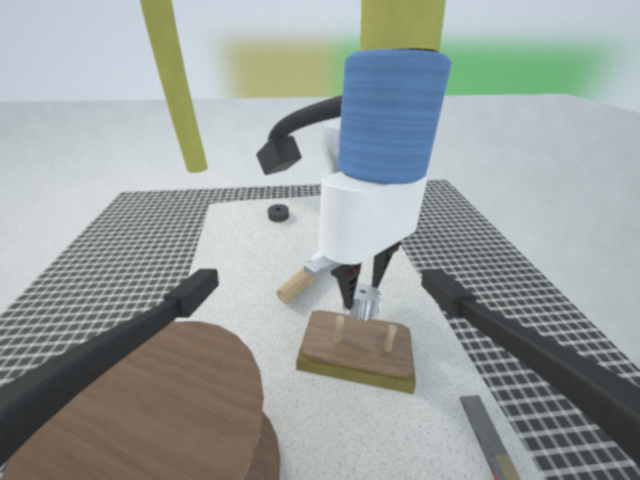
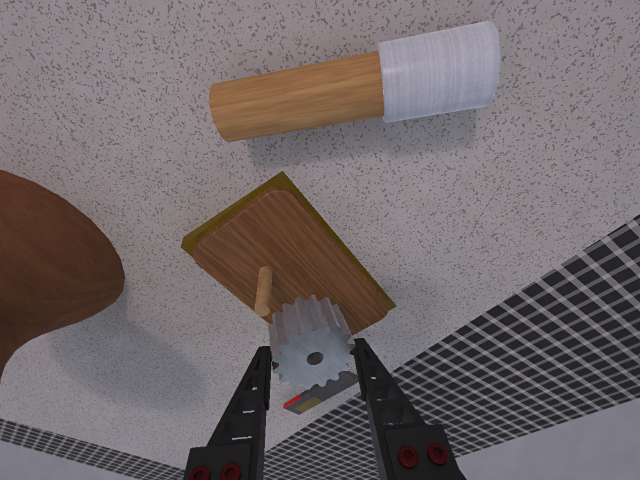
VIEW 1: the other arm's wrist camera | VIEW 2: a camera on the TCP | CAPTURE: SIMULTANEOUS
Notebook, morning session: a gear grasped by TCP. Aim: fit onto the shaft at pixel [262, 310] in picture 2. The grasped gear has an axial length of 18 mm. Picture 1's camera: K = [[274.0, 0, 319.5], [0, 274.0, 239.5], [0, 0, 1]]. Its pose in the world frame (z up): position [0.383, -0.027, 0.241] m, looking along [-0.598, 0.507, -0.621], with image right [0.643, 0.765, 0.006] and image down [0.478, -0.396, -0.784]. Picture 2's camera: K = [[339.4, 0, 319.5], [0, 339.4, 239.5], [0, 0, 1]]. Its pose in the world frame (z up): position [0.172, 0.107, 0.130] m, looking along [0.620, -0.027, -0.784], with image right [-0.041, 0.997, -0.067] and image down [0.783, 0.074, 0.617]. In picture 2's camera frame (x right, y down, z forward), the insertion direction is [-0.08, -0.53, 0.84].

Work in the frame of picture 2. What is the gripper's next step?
Swing the gear's tail end 8 deg left and 6 deg away from the camera, pivoting on its leading end. Move the gear 18.6 mm left and 5.6 mm toward the camera. Then push it straight on.
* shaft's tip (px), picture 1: (340, 317)
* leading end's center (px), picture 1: (360, 309)
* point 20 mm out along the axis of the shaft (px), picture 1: (342, 300)
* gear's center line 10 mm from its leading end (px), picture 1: (361, 299)
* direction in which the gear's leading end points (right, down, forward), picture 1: [-0.08, 0.94, 0.32]
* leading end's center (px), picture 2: (306, 326)
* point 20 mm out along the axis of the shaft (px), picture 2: (258, 349)
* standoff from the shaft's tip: 3.6 mm
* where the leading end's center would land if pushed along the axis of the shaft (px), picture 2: (306, 320)
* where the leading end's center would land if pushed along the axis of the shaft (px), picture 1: (359, 312)
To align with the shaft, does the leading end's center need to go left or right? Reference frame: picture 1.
left
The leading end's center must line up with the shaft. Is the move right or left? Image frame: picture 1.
left
